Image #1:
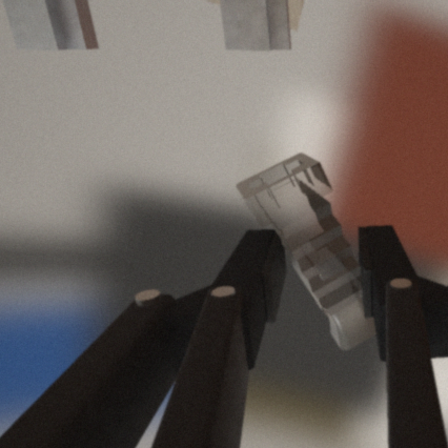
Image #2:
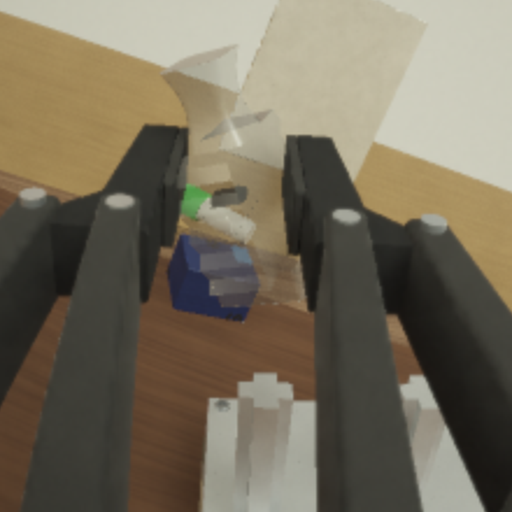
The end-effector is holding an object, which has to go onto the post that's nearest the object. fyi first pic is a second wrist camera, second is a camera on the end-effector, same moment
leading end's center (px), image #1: (275, 173)
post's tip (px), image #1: (259, 49)
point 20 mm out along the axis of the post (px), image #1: (268, 137)
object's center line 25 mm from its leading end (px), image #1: (315, 250)
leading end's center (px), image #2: (273, 280)
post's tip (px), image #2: (265, 390)
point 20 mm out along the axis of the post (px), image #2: (271, 328)
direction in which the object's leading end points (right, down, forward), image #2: [0.25, 0.91, 0.34]
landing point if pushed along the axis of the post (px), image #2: (264, 378)
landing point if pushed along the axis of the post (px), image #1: (263, 48)
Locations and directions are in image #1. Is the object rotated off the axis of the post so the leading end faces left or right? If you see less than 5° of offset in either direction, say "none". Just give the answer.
left
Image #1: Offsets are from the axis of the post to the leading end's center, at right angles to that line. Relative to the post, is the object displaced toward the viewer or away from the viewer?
Away from the viewer
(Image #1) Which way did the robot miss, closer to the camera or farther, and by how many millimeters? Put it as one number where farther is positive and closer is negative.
+5.0 mm
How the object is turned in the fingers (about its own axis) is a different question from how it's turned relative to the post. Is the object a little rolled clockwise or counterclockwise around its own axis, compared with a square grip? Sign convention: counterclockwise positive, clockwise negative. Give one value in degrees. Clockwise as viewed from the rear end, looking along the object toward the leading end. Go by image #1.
-19
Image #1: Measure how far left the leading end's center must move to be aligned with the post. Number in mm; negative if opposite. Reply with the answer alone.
0.8
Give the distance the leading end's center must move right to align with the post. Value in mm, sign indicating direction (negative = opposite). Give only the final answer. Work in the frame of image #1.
-0.8
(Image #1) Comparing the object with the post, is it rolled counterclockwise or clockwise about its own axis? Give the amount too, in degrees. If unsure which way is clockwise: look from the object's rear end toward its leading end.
clockwise, 18°
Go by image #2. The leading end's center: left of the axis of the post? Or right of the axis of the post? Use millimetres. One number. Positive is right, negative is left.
-0.5
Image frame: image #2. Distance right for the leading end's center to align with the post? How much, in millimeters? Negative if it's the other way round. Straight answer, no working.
0.5
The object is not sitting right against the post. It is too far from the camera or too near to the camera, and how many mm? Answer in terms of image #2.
Too far from the camera, by 5.0 mm.
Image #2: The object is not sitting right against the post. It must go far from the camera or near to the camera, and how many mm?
Near to the camera, by 5.0 mm.
